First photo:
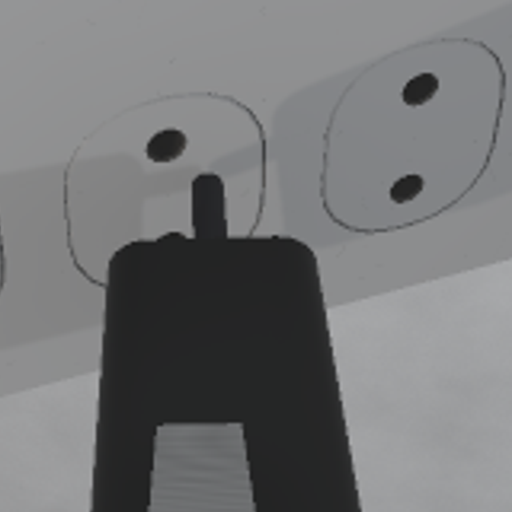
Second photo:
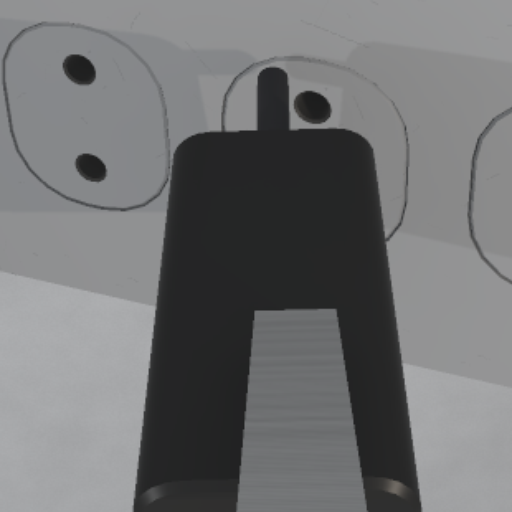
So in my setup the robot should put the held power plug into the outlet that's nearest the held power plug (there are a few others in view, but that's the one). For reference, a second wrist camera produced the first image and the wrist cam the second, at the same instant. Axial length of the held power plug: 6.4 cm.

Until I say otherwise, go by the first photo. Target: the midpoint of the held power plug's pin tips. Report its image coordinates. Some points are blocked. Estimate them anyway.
[208, 236]

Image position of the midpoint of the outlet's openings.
[168, 198]

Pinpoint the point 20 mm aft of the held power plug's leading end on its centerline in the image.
[214, 343]

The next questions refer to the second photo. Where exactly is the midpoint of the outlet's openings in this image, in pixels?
[312, 160]

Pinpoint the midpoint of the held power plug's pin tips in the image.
[274, 128]

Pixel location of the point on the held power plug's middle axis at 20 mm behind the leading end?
[276, 231]

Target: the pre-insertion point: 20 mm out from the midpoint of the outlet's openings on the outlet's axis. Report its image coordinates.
[273, 251]

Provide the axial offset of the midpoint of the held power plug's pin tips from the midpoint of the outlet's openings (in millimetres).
2.6

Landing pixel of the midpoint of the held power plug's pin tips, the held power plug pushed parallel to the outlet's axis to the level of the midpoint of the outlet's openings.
[279, 118]

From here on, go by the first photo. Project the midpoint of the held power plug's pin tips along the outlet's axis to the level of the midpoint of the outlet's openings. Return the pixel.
[202, 224]

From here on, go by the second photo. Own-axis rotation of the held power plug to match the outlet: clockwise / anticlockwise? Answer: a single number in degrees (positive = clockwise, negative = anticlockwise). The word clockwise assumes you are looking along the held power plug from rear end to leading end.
0

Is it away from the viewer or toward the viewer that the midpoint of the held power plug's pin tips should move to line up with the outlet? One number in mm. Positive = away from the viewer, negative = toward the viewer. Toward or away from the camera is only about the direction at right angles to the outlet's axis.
4.4

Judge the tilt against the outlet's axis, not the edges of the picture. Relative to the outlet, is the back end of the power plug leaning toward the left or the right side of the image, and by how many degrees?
Toward the right side, 18 degrees

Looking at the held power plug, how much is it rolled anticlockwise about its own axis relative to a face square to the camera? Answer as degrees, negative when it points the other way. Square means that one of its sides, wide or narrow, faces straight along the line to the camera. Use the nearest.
1
